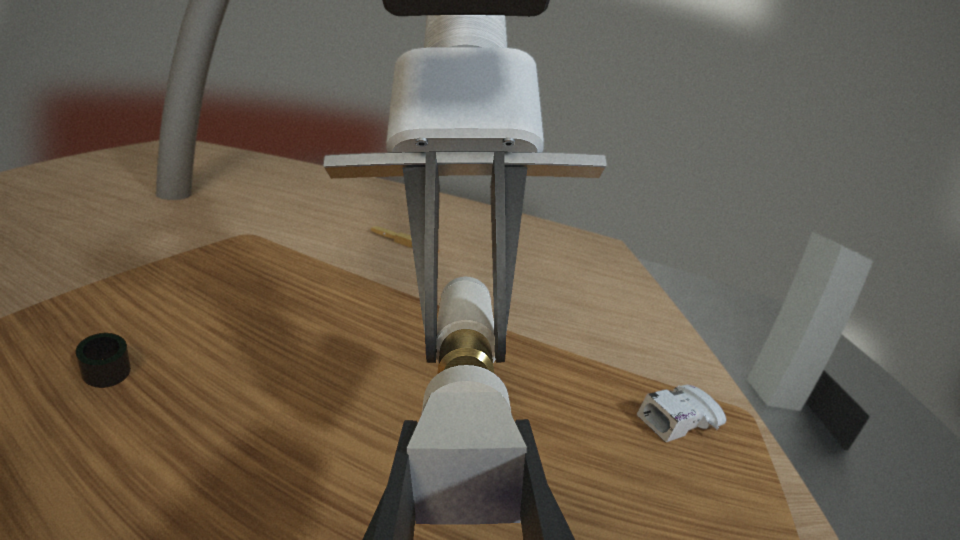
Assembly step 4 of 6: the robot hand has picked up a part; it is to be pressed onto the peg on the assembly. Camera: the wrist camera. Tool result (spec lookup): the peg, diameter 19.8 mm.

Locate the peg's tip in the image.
(465, 375)
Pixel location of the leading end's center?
(466, 401)
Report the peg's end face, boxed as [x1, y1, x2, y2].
[443, 355, 488, 394]
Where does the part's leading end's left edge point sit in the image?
(423, 401)
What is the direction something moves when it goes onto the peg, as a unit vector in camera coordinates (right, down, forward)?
[-0.03, -0.28, 0.96]
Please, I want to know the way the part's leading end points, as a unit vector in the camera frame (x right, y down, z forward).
[-0.03, -0.28, 0.96]
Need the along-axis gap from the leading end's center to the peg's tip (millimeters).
16 mm
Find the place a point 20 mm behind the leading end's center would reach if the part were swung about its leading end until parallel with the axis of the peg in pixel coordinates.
(466, 440)
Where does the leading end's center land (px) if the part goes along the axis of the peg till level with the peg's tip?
(465, 375)
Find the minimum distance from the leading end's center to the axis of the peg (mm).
0 mm
